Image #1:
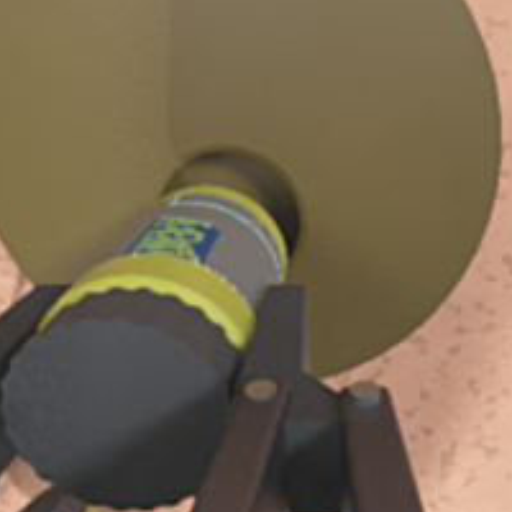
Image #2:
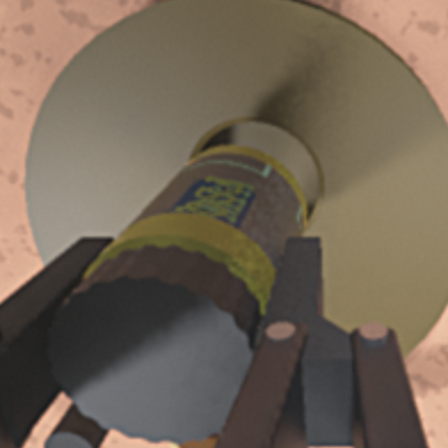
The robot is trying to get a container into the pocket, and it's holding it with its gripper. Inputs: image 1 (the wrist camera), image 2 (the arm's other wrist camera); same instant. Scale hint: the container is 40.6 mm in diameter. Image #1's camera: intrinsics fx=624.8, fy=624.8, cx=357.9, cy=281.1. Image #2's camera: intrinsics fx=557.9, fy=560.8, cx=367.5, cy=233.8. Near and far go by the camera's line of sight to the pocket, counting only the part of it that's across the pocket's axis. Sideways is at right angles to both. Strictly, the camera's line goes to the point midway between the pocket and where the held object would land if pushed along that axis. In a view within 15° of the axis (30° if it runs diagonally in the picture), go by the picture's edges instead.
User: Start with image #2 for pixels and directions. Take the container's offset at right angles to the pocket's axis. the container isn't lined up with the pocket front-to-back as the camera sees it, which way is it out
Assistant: forward, toward the camera
